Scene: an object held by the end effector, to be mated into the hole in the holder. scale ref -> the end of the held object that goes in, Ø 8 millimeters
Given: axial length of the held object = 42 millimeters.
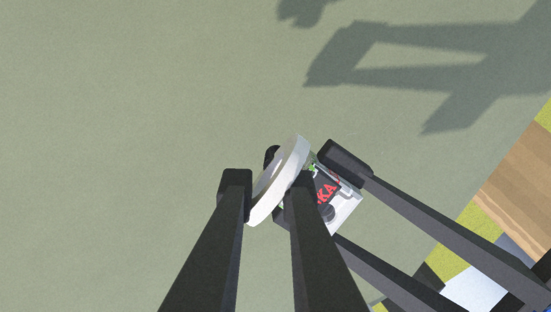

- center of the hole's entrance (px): (325, 213)
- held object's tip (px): (276, 154)
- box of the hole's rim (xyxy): [314, 203, 335, 223]
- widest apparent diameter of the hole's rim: 22 px
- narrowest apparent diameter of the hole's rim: 20 px
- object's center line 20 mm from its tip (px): (274, 172)
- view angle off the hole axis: 24 degrees
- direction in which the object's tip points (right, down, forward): [0.03, -0.29, 0.96]
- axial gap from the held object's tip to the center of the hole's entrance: 7.6 mm
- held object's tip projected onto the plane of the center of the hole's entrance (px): (275, 149)

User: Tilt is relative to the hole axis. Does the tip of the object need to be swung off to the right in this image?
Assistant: No.

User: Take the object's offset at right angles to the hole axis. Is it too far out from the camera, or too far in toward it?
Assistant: Too far in toward the camera, 29.2 mm.

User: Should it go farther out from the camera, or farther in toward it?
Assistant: Farther out from the camera, 29.2 mm.

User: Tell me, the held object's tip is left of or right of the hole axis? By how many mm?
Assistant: 14.5 mm left
